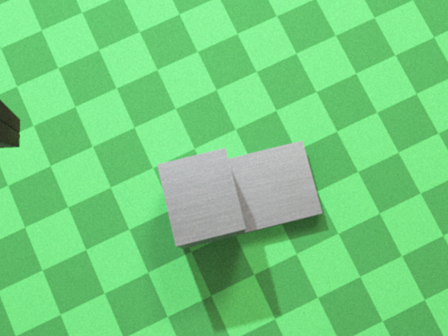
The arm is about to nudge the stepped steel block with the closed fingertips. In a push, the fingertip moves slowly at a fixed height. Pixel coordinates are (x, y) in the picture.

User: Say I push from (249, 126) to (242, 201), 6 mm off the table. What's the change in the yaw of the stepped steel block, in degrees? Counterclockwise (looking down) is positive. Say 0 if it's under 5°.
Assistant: -35
